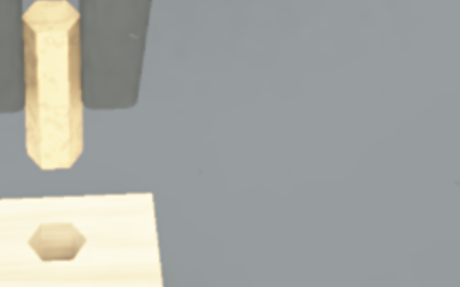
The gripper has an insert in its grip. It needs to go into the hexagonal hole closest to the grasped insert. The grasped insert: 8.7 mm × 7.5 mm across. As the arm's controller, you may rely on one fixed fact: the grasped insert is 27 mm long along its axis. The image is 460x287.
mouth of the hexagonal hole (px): (57, 241)
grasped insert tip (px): (54, 151)
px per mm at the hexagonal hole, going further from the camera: 4.5
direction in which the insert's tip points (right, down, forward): [-0.01, 0.80, 0.60]
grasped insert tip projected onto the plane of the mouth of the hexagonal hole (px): (57, 235)
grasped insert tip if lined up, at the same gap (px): (54, 157)

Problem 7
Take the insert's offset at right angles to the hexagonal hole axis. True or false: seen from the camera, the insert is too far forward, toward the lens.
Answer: False
